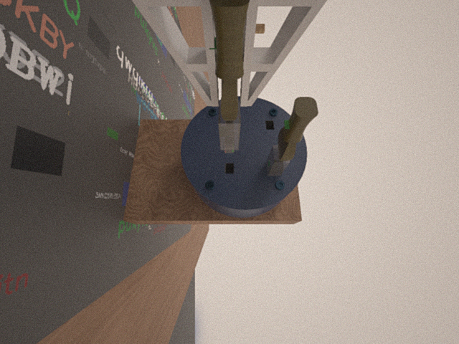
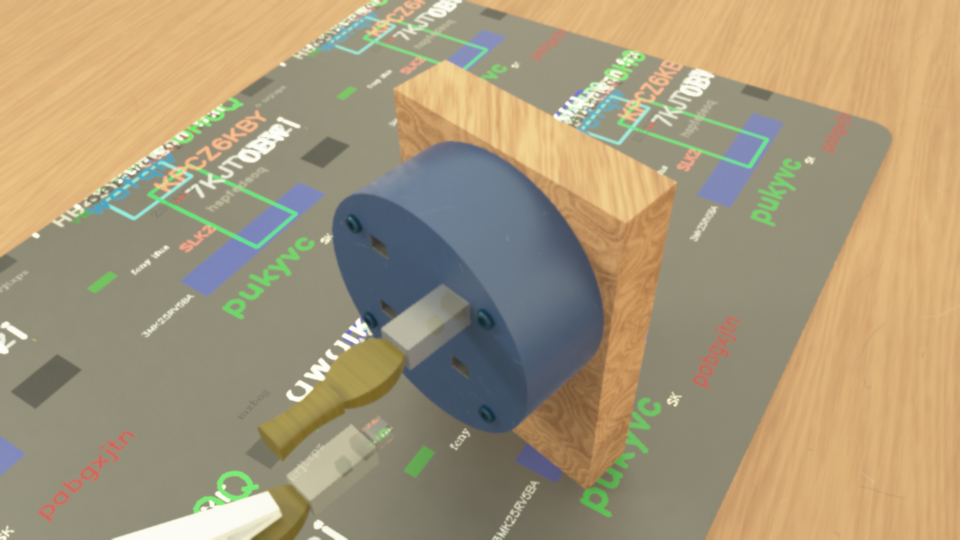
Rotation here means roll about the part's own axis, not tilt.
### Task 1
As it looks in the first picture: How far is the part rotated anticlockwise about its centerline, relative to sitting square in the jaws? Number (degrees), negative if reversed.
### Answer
0
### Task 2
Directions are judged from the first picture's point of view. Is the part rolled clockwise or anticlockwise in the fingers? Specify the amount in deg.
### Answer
0°
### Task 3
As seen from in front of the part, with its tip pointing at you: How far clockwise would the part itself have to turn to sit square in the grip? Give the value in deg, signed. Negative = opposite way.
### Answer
0
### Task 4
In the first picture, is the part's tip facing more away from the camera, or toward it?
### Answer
away
